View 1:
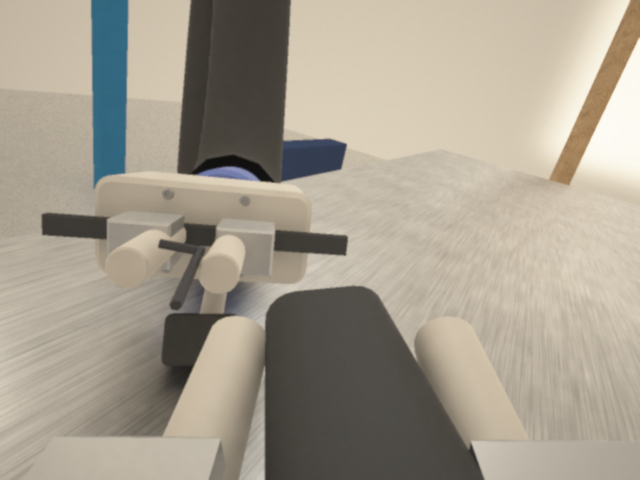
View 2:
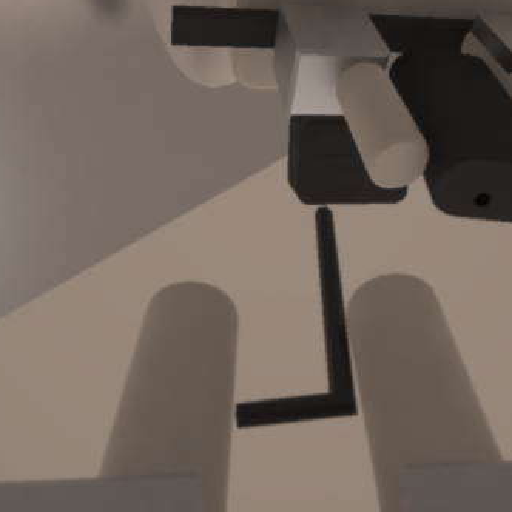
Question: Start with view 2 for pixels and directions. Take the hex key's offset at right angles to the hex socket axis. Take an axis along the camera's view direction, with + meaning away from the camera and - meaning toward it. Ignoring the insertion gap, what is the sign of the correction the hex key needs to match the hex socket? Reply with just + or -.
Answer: +
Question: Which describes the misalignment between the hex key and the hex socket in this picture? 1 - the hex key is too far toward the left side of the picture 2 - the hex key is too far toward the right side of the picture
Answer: 1
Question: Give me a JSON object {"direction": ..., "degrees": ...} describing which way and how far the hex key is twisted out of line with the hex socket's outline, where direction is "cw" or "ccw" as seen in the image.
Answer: {"direction": "ccw", "degrees": 17}
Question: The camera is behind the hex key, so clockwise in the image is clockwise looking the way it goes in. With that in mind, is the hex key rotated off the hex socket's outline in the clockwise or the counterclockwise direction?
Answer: It's rotated off in the counterclockwise direction.
